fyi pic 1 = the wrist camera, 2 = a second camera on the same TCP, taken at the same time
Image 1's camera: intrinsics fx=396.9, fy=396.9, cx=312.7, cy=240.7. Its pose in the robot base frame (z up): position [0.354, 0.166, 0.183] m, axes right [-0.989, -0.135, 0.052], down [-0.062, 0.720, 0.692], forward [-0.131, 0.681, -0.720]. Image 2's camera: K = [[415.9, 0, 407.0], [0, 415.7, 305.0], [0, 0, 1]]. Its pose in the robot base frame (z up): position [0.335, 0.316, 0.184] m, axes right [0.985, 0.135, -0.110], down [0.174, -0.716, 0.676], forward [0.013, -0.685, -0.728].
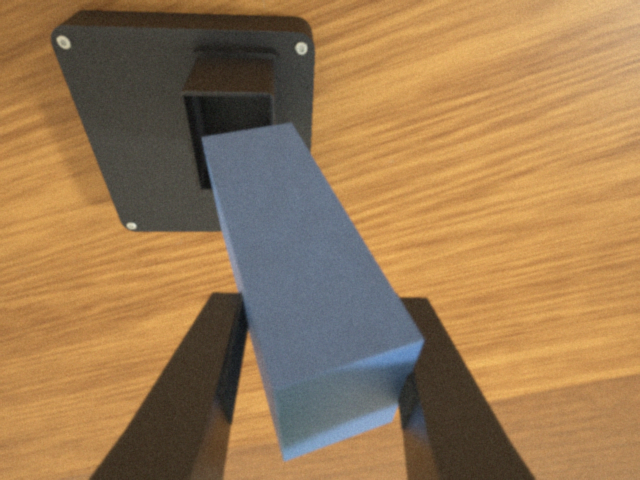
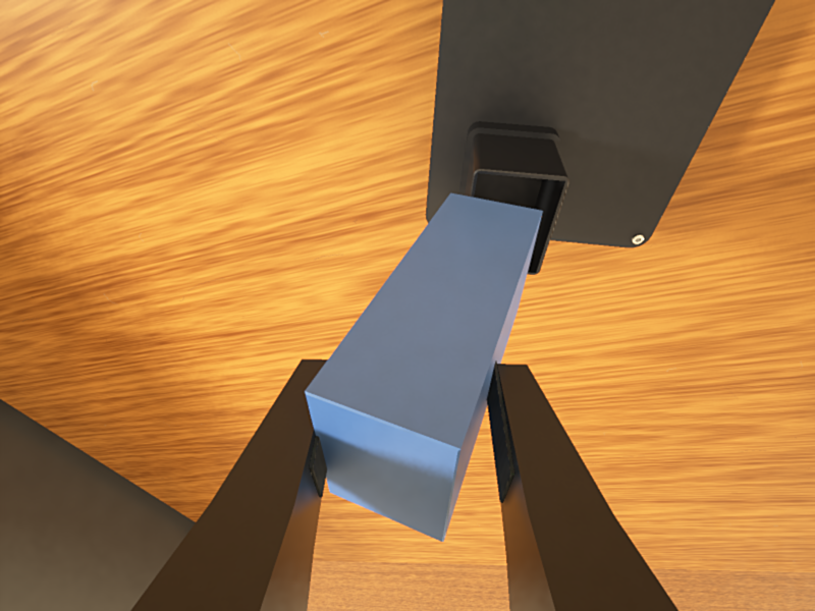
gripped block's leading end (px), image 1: [253, 179]
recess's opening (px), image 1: [232, 147]
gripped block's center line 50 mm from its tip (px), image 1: [301, 299]
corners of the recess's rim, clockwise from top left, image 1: [183, 95], [269, 97], [272, 189], [200, 189]
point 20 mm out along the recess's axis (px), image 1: [226, 180]
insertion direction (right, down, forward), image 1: [-0.05, -0.69, 0.72]
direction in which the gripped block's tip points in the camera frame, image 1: [-0.33, -0.67, 0.66]
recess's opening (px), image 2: [509, 227]
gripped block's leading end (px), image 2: [486, 253]
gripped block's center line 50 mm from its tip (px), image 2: [432, 368]
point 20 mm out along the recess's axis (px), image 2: [513, 262]
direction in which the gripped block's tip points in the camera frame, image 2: [0.38, -0.61, 0.70]
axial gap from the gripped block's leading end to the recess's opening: 18.2 mm
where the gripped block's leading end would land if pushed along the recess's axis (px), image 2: [485, 222]
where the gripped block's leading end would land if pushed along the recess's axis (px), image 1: [256, 149]
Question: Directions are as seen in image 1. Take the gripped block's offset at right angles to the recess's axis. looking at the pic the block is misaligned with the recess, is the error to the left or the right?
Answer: to the right
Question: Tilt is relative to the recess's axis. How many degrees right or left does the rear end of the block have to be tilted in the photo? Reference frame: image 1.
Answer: 16° left.
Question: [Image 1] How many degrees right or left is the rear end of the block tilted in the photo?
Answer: 16° right.
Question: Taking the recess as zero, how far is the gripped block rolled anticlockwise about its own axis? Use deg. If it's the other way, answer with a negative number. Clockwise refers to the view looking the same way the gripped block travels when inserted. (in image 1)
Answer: 2
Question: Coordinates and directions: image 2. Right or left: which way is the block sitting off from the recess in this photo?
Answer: left
